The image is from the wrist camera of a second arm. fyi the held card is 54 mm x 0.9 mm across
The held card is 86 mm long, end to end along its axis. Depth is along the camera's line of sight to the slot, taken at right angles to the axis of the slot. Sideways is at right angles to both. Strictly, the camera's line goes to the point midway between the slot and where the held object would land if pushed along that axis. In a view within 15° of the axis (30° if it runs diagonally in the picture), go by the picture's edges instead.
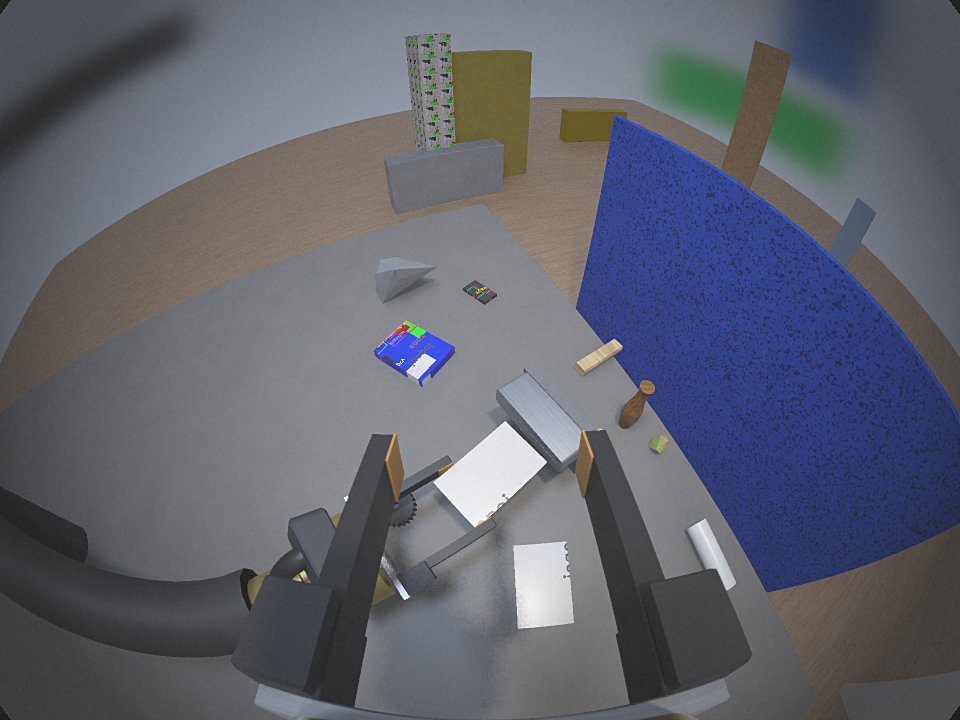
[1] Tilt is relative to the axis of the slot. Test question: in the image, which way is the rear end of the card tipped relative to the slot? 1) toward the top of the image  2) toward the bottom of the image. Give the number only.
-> 2
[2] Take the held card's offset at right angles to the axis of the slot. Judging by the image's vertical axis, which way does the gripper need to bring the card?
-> Down
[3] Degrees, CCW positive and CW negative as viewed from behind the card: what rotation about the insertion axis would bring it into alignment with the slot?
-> 6°
